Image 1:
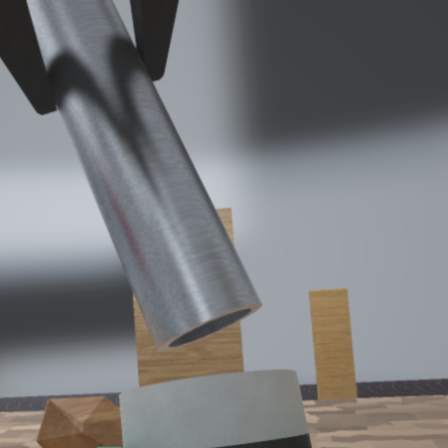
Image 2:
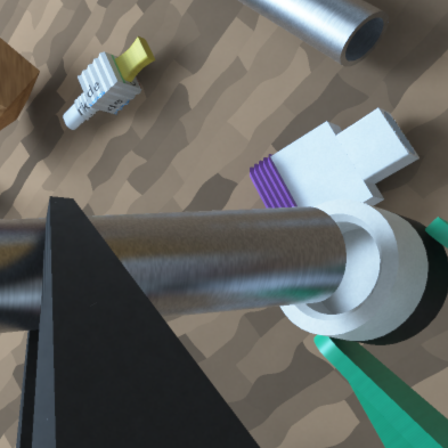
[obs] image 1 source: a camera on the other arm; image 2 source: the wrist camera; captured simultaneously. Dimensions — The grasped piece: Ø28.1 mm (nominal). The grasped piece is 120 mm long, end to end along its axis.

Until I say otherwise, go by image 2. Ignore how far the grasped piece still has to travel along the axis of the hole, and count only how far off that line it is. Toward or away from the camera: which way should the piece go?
Away from the camera
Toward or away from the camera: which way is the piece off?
Toward the camera
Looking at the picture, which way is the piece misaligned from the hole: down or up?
Up
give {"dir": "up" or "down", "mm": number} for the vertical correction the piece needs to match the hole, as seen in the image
{"dir": "down", "mm": 1.7}
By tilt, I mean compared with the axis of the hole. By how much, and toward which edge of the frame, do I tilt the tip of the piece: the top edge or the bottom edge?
15° toward the bottom edge
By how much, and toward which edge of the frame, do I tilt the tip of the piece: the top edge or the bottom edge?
15° toward the bottom edge
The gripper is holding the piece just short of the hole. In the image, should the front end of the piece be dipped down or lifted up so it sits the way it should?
down
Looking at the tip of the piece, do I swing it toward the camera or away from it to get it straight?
Away
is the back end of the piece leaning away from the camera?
yes
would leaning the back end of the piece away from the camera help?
no
